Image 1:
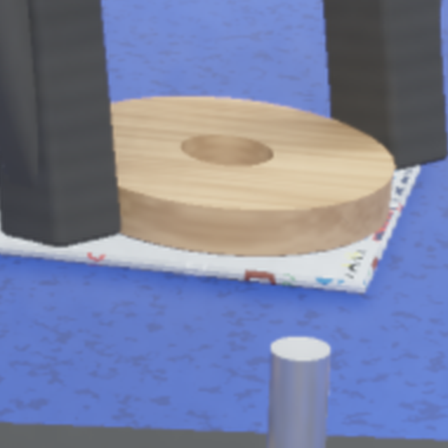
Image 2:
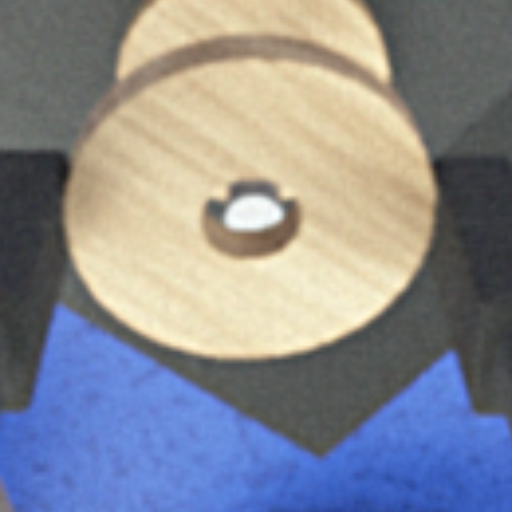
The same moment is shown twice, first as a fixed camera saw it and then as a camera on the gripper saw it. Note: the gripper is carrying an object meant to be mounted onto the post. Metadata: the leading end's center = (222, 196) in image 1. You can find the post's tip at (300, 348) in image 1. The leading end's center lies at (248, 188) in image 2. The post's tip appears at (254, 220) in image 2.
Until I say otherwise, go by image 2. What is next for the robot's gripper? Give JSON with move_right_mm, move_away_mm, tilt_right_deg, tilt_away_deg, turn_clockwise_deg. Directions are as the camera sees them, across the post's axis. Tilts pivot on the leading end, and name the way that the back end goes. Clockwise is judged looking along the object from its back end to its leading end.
{"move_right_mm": 0.6, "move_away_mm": 12.6, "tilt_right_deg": -3, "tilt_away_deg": -2, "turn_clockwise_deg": 0}
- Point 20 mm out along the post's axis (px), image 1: (309, 162)
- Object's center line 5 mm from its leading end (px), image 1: (227, 150)
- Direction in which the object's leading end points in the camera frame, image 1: [-0.10, 0.92, 0.38]
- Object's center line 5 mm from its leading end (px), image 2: (251, 220)
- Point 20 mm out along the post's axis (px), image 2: (256, 339)
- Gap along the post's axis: 12.7 mm
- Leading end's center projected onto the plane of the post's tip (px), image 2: (248, 120)
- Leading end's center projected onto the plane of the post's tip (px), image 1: (218, 310)
